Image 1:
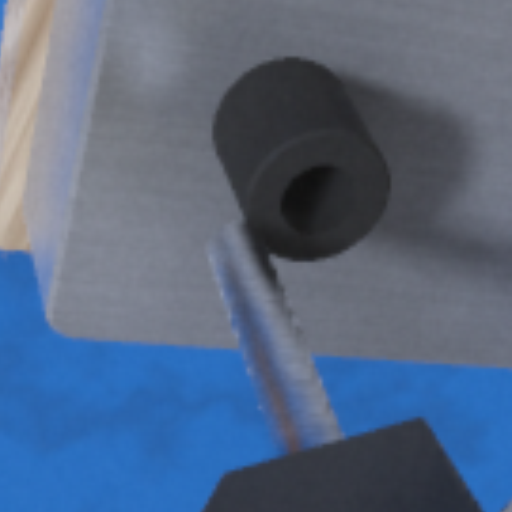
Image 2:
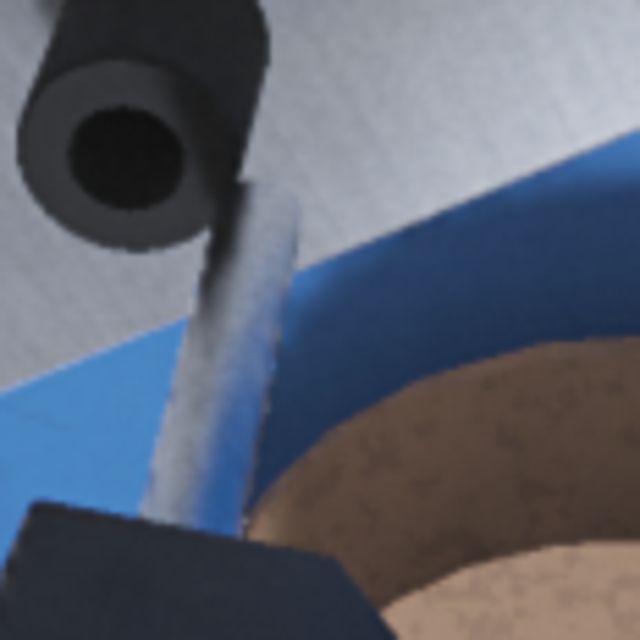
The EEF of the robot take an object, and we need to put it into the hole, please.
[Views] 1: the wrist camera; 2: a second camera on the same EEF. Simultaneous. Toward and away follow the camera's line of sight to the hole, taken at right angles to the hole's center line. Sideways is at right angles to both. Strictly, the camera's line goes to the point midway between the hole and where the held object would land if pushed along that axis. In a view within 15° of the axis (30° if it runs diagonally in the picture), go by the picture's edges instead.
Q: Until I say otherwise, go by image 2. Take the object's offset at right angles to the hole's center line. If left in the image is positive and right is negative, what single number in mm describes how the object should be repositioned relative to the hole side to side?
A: +8.6 mm

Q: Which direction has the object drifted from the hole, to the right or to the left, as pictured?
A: It has drifted to the right.

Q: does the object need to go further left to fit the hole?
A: yes

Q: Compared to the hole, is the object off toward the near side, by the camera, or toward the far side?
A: Toward the far side, 1.1 mm.

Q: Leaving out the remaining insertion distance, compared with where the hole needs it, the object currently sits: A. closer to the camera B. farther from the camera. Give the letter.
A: B

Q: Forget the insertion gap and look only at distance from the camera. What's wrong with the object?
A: Too far from the camera.
